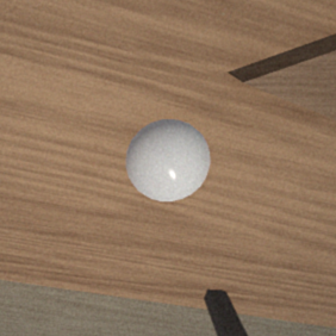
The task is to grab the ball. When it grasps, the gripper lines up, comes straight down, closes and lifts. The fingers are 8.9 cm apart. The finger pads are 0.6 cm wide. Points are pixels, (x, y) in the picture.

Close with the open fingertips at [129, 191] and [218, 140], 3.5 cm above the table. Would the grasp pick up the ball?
Yes.
